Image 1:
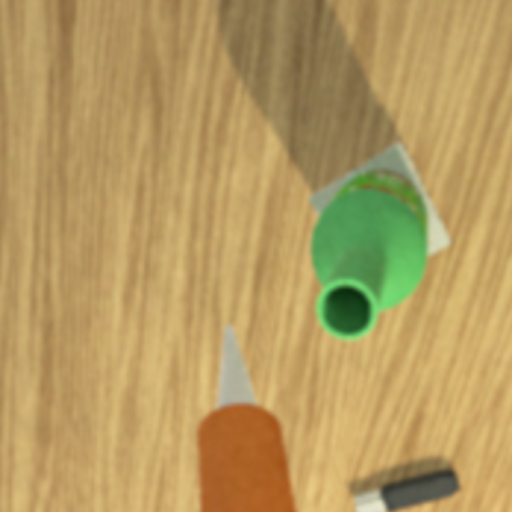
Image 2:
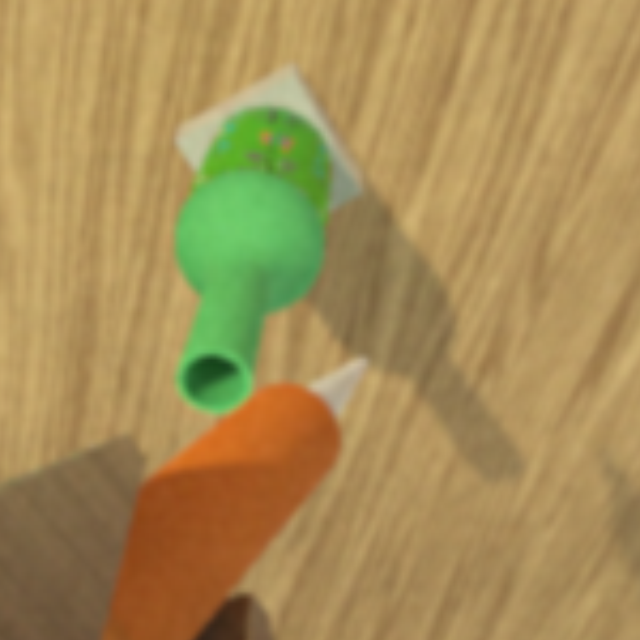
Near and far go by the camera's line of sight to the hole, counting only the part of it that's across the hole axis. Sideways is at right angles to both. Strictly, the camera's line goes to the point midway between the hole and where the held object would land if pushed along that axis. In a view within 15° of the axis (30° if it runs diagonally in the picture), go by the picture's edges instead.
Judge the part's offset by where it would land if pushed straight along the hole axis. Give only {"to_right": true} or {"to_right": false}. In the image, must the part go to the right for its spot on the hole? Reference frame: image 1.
{"to_right": true}
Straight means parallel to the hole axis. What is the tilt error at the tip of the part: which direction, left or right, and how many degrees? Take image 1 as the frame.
Left, 21°
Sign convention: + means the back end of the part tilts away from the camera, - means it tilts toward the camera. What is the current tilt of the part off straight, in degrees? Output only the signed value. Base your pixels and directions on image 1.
+3
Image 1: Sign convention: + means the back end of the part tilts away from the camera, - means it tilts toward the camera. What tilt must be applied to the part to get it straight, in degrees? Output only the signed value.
-3
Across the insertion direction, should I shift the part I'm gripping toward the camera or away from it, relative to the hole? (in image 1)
I should shift it toward the camera.
